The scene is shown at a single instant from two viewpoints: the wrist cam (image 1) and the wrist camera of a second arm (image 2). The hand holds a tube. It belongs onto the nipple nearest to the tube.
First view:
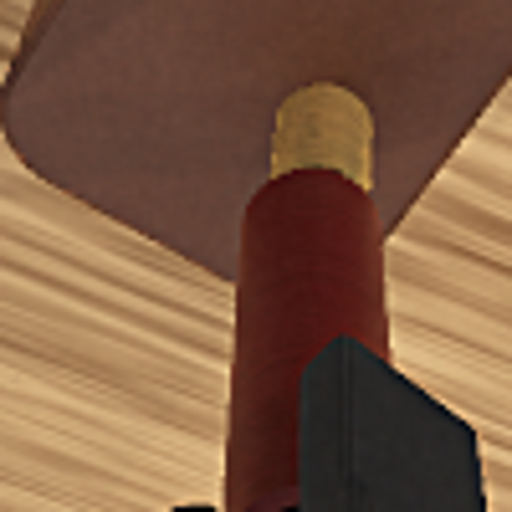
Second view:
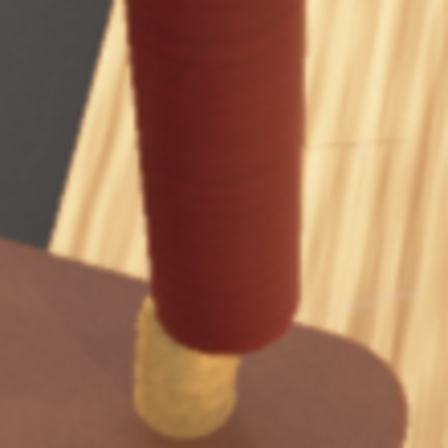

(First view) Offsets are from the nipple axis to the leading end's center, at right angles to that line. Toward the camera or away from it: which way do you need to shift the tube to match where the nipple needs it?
Toward
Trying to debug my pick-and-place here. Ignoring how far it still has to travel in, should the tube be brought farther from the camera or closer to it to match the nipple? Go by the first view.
Closer
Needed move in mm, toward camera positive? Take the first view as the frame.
2.5 mm
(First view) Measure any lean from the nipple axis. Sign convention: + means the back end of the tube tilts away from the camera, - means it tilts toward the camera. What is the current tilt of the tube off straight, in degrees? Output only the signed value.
-5
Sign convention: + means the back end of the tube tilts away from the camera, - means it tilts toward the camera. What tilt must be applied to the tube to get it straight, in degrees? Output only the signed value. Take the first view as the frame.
+5
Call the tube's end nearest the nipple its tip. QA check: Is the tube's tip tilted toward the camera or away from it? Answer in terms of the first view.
The tip is tilted 5° away from the camera.
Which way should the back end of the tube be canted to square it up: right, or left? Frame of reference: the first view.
It should be canted left.
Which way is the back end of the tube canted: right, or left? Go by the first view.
It's canted right.
